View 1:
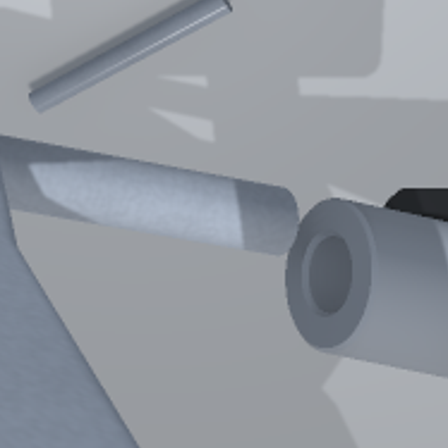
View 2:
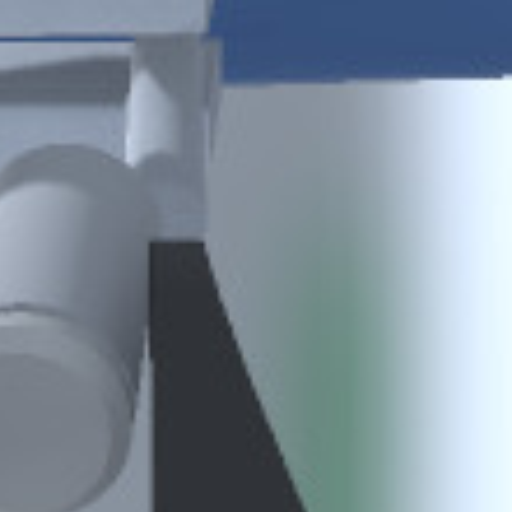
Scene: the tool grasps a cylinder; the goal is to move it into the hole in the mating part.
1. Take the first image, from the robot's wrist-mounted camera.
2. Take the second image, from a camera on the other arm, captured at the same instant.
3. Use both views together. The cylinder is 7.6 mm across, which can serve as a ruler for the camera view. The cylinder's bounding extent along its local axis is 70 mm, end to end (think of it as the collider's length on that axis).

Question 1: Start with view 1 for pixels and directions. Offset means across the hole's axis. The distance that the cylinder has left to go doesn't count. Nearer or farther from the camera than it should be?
farther
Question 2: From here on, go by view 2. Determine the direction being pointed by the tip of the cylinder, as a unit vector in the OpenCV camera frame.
[-0.02, 0.30, -0.96]
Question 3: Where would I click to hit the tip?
(164, 222)
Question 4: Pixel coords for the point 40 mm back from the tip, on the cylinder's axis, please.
(166, 67)
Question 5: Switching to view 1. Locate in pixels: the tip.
(278, 220)
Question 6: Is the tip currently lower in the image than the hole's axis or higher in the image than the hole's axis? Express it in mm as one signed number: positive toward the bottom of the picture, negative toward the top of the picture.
-4
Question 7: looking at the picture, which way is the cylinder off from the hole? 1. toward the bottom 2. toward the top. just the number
2
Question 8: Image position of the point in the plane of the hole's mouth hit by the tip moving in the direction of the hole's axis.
(294, 224)
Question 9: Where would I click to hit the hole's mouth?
(326, 273)
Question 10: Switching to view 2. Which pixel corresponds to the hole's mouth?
(70, 225)
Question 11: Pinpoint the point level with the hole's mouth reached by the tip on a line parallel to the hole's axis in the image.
(163, 232)
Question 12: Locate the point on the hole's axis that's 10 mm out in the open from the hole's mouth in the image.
(81, 180)
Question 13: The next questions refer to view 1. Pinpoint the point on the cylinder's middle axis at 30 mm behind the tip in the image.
(27, 175)
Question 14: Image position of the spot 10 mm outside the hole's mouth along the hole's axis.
(238, 254)
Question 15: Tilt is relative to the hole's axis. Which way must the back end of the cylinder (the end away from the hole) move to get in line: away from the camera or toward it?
Away from the camera
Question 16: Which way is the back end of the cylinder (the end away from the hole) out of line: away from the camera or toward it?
Toward it
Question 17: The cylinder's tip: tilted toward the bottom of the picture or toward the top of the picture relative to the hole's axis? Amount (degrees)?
Up, 2°
